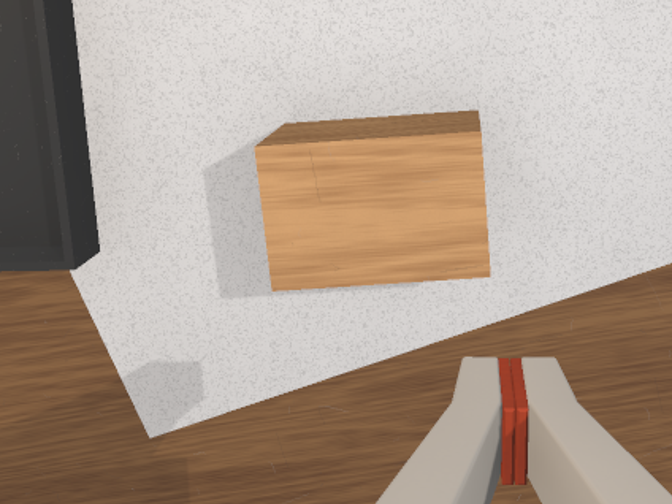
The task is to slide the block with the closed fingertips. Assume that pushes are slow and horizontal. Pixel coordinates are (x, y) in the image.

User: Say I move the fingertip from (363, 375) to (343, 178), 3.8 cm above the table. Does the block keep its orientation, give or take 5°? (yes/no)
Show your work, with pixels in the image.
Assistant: In the image, it goes mostly up.
The center of mass is at (381, 195). Projected to the push's height, it's at (378, 202).
The push's line passes left of the center of mass.
Pushing up, left of the center of mass, turns it clockwise.
Answer: no
